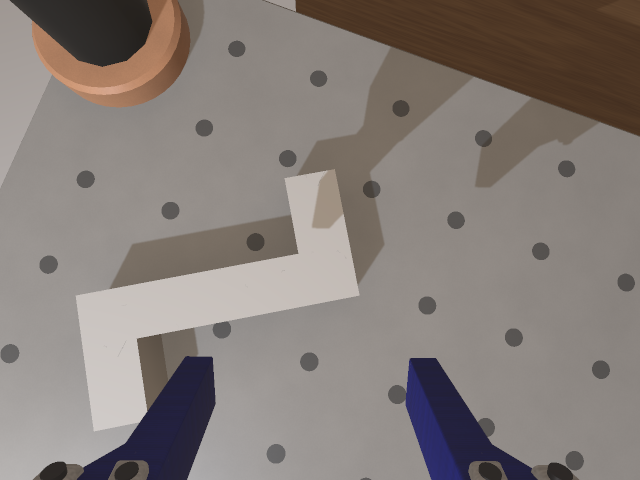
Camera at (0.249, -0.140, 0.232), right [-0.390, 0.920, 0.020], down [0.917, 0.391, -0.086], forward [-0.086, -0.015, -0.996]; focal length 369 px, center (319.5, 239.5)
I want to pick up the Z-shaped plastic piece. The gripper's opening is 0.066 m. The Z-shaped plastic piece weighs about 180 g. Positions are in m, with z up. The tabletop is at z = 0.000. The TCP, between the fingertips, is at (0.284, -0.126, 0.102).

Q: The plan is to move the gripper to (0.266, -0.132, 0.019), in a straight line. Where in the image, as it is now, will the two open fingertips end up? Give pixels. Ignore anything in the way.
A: (256, 304) and (372, 305)

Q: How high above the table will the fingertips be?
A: 0.019 m

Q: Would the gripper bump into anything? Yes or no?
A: Yes

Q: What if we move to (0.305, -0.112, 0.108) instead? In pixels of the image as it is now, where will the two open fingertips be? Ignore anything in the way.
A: (222, 469) and (428, 470)

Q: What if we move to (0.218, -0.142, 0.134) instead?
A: (229, 162) and (471, 166)

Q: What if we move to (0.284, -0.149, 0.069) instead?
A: (186, 337) and (339, 338)

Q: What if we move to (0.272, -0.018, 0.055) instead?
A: (463, 418) and (602, 419)
